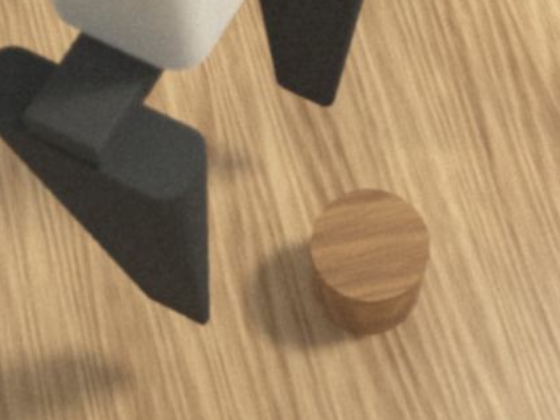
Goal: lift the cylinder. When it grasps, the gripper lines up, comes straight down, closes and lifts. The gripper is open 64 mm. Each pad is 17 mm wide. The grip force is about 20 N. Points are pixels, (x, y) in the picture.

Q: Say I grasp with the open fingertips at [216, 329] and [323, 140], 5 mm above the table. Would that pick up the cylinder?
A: No.
